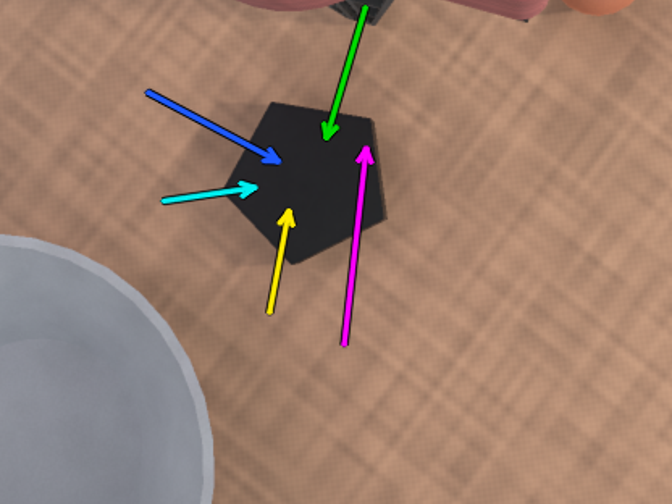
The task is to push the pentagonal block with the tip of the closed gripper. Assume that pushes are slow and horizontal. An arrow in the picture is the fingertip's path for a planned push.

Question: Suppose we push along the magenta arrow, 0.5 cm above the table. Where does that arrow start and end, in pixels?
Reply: From (344, 344) to (366, 148)

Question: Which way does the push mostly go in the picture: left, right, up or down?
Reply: up

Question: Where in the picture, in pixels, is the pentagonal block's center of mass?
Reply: (310, 179)

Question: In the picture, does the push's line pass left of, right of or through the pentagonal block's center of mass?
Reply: Right of it

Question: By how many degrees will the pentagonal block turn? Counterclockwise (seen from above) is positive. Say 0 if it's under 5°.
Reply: 46
